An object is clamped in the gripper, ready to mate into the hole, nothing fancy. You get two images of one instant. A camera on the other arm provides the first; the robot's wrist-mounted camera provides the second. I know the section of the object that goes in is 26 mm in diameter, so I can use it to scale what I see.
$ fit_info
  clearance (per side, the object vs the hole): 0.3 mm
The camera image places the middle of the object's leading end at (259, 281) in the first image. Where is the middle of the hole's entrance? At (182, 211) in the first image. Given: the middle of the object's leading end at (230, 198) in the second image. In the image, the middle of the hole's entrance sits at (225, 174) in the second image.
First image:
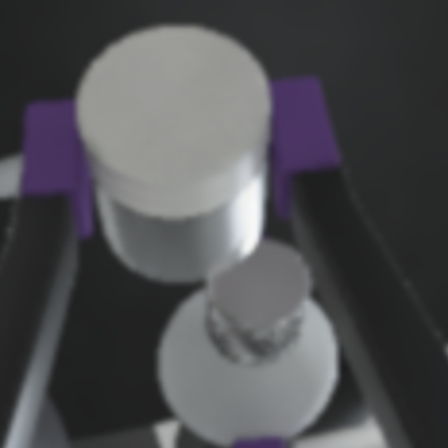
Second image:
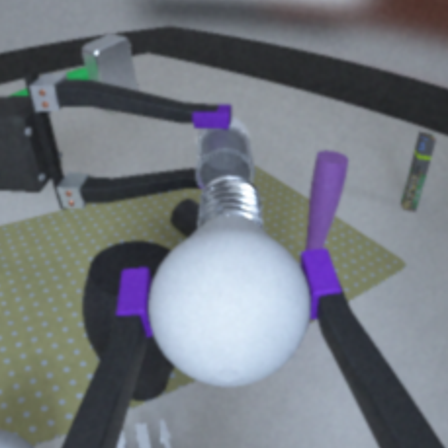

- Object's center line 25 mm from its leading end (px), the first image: (254, 320)
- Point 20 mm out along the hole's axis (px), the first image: (186, 253)
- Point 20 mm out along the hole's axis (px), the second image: (226, 197)
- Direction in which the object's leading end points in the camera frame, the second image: [0.07, -0.61, 0.79]
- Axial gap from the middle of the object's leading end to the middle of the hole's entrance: 44.7 mm
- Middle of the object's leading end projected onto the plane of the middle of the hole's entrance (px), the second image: (227, 146)
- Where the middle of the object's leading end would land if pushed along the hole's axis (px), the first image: (266, 195)

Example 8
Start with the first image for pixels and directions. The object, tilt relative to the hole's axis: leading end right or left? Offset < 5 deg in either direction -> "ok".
ok

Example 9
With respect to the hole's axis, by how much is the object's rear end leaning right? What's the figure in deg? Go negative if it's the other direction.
-1

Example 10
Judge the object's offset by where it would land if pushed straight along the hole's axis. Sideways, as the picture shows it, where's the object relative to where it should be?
Too far right

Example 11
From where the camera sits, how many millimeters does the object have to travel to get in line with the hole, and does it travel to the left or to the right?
16.7 mm, to the left

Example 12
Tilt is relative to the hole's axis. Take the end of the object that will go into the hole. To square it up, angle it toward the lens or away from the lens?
Toward the lens

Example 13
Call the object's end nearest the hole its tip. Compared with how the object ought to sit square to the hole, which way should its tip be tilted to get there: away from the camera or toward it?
Toward it

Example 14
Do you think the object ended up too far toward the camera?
No

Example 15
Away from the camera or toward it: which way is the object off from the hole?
away

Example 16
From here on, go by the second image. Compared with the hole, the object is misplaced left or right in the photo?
Right

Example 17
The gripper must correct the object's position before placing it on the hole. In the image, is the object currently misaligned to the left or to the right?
To the right

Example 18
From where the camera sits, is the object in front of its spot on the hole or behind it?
in front

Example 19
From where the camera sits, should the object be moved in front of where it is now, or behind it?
behind
